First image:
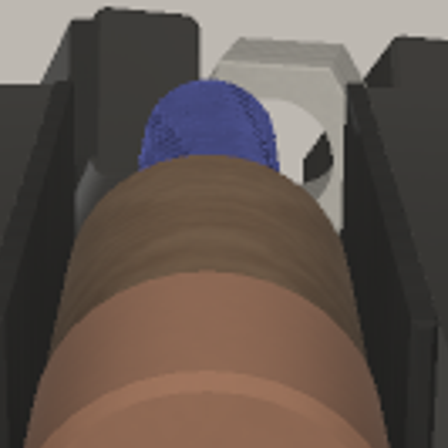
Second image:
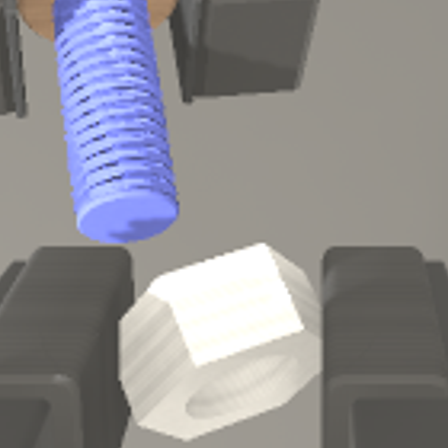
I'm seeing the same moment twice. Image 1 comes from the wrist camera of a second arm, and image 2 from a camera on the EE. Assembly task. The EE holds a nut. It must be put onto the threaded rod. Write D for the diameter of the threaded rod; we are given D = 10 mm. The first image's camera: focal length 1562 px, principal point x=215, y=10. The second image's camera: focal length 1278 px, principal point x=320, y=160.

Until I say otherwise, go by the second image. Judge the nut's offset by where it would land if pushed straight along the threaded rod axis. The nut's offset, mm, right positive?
6 mm
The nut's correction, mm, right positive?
-6 mm
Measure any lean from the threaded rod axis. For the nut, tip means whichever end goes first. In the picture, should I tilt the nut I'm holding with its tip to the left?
No
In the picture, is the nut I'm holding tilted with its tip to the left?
Yes
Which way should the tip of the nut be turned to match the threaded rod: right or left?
Right
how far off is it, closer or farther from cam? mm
closer, 5 mm
